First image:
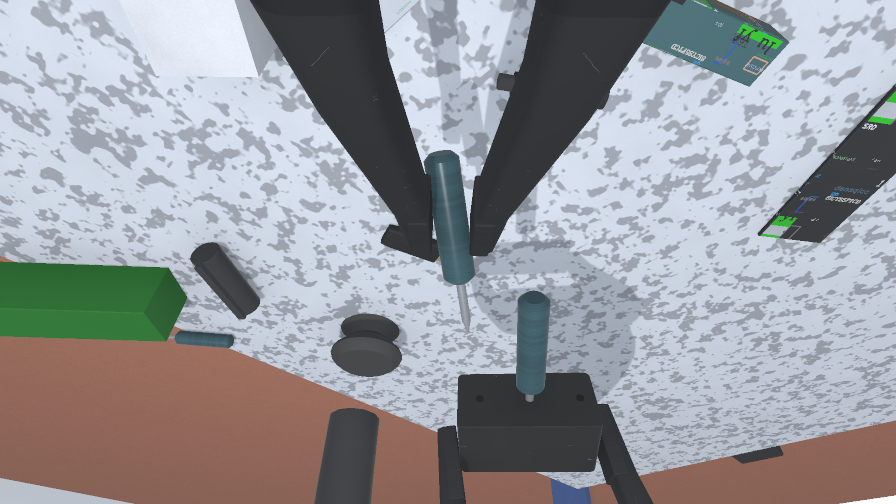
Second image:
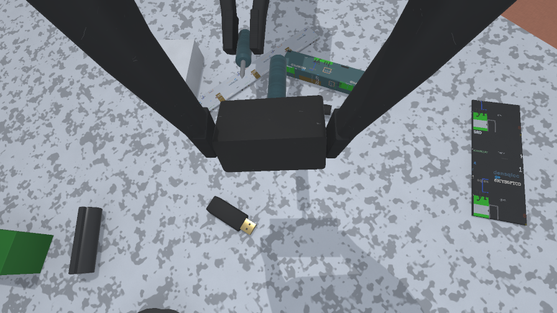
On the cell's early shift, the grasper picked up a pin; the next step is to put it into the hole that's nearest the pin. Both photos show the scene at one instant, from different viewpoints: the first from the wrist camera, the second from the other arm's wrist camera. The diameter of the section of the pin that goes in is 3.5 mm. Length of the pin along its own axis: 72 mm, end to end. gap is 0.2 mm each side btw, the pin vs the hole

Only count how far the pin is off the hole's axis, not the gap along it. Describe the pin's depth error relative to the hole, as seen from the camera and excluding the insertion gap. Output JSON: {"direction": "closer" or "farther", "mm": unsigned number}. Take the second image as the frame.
{"direction": "farther", "mm": 1.9}
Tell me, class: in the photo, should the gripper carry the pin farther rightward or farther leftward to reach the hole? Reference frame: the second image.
It should carry it farther rightward.
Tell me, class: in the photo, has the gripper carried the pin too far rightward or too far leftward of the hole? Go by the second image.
It has carried it too far leftward.
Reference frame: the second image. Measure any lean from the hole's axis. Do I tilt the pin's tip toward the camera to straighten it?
No.
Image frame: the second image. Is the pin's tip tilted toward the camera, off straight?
Yes.
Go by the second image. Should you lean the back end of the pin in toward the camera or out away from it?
toward
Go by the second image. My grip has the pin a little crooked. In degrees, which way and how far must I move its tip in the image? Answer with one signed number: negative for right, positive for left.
2.5°
